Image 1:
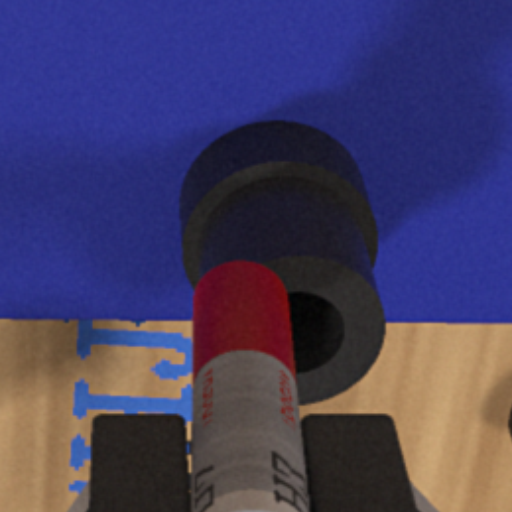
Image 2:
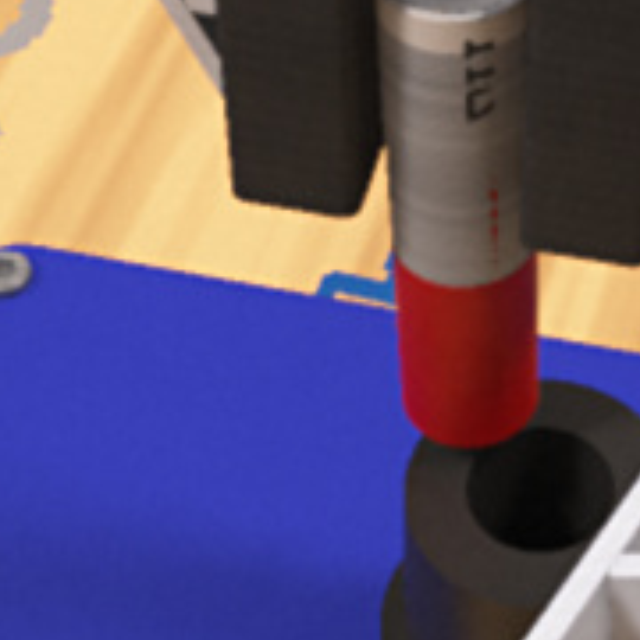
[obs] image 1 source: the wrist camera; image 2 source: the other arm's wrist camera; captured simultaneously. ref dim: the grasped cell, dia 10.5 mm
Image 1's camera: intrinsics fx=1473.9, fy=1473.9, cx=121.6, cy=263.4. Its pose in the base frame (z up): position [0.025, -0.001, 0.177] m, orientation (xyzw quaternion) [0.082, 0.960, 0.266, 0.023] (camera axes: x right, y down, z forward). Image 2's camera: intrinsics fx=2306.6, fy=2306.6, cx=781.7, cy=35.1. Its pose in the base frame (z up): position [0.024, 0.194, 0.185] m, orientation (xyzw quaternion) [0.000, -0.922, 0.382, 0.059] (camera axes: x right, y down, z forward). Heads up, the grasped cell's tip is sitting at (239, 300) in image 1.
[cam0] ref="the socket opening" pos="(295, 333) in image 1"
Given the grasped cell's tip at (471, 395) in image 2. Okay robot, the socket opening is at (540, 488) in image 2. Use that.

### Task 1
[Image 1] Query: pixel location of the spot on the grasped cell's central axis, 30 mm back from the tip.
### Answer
(247, 462)
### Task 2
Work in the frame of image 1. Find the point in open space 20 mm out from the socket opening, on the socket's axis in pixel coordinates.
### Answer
(314, 441)
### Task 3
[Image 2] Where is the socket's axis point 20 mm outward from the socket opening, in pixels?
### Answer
(551, 326)
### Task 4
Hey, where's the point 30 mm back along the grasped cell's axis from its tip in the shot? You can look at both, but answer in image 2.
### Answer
(461, 118)
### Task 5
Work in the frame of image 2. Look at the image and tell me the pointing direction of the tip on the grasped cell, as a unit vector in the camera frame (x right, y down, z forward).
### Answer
[-0.07, 0.74, 0.67]
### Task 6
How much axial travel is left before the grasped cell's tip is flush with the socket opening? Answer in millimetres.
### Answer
2.2 mm
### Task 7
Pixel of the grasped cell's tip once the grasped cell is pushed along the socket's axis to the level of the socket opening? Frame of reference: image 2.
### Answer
(470, 412)
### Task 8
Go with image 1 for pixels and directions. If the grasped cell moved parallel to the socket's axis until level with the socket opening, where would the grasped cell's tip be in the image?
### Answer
(238, 290)
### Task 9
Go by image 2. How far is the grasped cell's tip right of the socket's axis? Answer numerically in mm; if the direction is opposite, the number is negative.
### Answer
-5.6
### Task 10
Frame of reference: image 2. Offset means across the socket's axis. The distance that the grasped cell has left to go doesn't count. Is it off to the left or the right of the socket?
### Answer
left
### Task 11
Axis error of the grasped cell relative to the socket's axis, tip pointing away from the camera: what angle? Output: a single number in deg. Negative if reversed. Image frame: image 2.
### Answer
-3
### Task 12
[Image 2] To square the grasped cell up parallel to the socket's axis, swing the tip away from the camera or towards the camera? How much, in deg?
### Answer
away, 3°
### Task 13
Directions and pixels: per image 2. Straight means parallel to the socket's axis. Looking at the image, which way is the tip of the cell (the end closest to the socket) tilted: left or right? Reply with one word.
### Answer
right
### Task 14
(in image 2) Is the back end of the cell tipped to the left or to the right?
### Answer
left
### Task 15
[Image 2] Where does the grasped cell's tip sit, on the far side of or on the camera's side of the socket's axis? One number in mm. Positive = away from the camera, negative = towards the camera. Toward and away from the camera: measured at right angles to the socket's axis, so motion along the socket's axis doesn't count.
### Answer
6.9
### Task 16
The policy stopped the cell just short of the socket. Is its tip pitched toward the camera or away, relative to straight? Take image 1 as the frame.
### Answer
Its tip is pitched away from the camera.
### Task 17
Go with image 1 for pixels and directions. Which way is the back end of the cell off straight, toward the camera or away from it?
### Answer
Toward the camera, by 3°.
